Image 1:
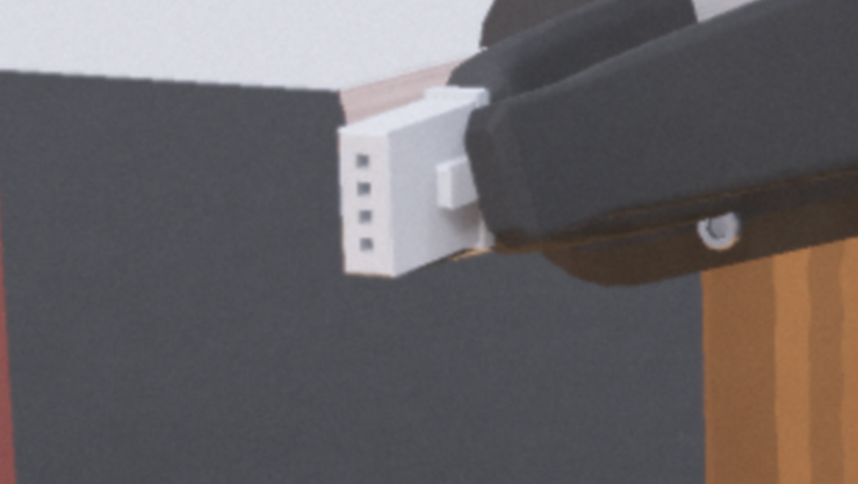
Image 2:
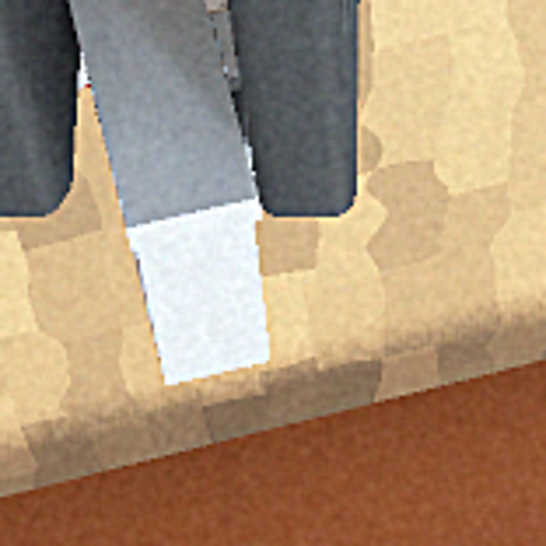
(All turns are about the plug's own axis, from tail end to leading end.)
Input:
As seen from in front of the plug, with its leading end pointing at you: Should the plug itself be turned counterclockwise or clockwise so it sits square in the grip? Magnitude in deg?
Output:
Counterclockwise, 15 degrees
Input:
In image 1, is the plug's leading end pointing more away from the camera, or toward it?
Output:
Toward
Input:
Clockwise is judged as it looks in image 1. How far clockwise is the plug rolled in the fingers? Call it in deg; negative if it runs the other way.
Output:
15
